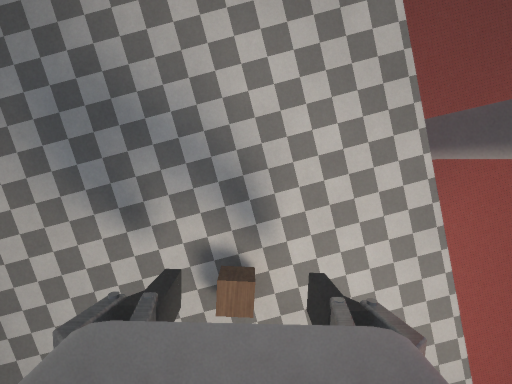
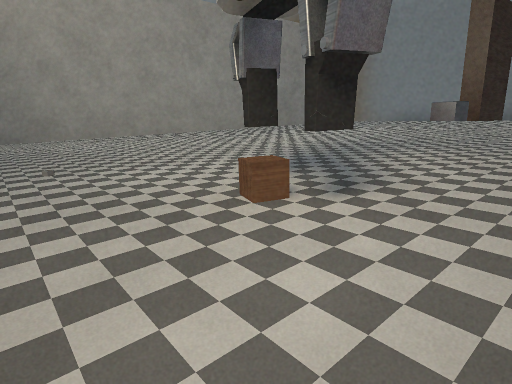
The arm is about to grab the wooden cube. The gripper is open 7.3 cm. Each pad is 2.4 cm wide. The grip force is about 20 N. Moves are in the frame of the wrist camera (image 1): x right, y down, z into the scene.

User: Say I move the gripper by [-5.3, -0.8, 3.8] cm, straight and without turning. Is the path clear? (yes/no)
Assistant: no

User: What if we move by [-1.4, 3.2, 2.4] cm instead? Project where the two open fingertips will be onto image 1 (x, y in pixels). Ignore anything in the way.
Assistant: [169, 324] and [279, 327]

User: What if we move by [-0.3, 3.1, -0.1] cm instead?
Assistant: [175, 343] and [302, 346]
